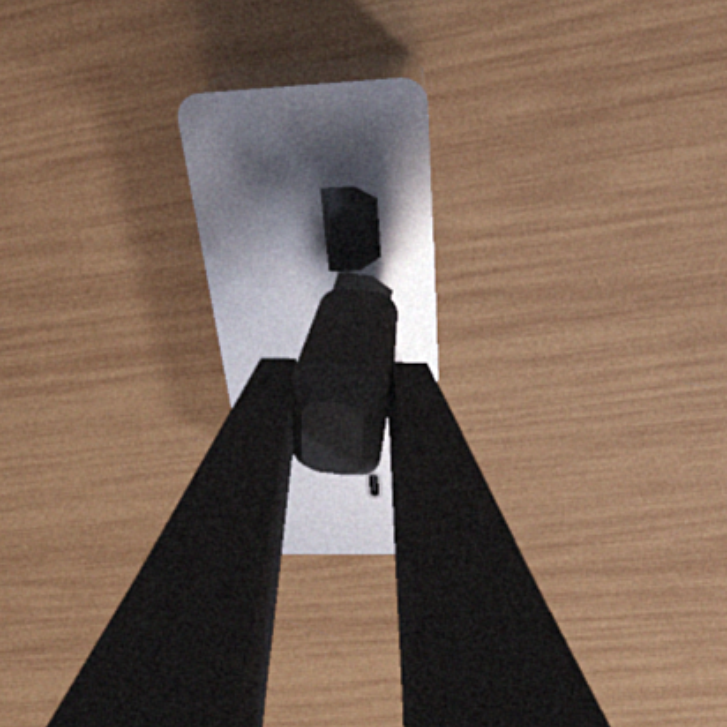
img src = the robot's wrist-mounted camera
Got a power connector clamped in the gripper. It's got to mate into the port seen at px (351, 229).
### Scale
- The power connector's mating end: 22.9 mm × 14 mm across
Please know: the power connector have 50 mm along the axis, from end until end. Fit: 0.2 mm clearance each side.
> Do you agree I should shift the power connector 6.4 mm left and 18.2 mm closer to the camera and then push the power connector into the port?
Not yet. Swing the power connector's rear end 4° right and 3° closer to the camera, pivoting on its tip. Roll it 7° counterclockwise, as seen from its rear end. Then make that move, and guide it straight in.
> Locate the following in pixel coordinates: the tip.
(364, 314)
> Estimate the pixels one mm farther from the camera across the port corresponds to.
3.6
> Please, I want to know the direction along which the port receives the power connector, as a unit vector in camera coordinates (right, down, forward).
[0.08, -0.44, 0.90]
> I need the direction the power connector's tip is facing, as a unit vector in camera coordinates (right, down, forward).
[0.15, -0.47, 0.87]
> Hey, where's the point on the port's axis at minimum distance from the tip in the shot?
(348, 245)
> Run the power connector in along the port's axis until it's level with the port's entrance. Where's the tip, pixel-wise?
(366, 295)
